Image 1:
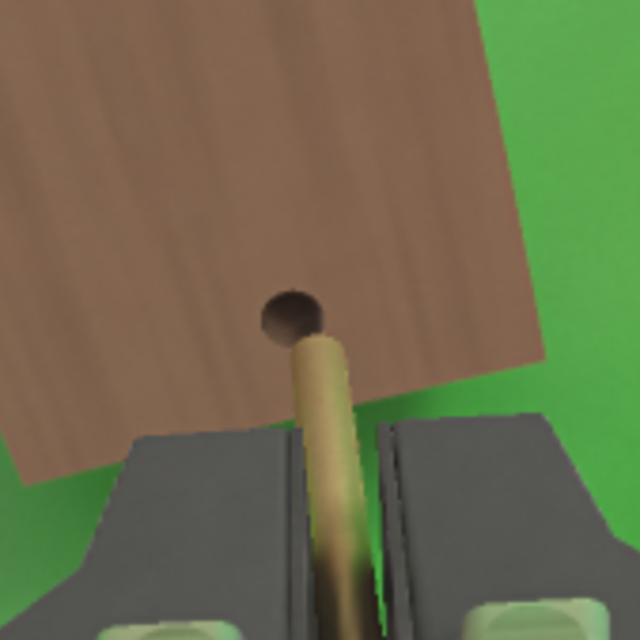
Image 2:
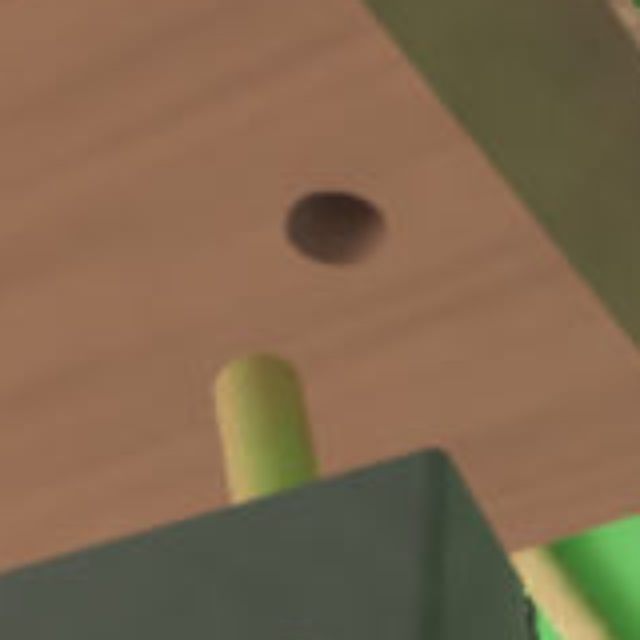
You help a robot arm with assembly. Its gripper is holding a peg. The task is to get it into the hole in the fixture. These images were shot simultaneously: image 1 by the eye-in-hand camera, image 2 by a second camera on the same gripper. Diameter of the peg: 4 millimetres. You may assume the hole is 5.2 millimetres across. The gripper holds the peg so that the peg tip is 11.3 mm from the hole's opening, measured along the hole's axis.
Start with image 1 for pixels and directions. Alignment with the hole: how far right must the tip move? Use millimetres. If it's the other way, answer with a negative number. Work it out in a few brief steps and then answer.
Tip at (317, 356), hole at (292, 319)
Gap along the axis ≈ 11.3 mm
Pushed straight in, it lands at (313, 296)
Its miss has a component of 22.1 px right
Scale that way ≈ 12.49 px/mm
Offset = 22.1 / 12.49 = 1.8 mm
Answer: -1.8
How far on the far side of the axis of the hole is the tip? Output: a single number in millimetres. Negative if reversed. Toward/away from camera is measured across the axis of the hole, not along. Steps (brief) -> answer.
Image 1: tip at (317, 356), hole at (292, 319)
Image 2: tip at (258, 387), hole at (336, 229)
Let g be the gap along the axis, d the offset away from image 1's camera, and s the offset to the right in image 1
s ≈ 1.8 mm
In image 1 it looks 2.7 mm out along the axis: 0.4 g + 0.92 d - 0.02 s = 2.7
In image 2 it looks 7.6 mm out along the axis: 0.71 g - 0.32 d - 0.62 s = 7.6
Solving: g = 11.4 mm, d = -2.0 mm
Answer: -2.0
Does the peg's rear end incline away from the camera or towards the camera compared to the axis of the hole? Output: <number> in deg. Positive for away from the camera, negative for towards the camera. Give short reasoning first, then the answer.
If it were straight, the peg would be seen about 25° from end-on
It's seen about 41° from end-on
Its rear end leans 41 - 25 = 16° away from the camera, so its tip points towards the camera
Answer: 16
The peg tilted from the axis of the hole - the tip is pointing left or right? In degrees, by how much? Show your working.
Tip at (317, 356)
20 mm back along its center line: (341, 568)
If it were straight, that would be at (325, 500)
The difference has a component of 14.7 px right
At about 16.48 px/mm, that's 14.7 / 16.48 = 0.9 mm
Its rear end leans asin(0.9 / 20) = 3° that way, so its tip points left
Answer: 3° left
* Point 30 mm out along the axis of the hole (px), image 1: (296, 517)
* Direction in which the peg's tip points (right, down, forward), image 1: [-0.09, -0.79, 0.60]
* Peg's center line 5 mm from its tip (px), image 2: (271, 461)
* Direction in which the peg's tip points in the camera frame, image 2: [-0.13, -0.71, 0.69]
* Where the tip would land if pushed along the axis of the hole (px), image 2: (285, 212)
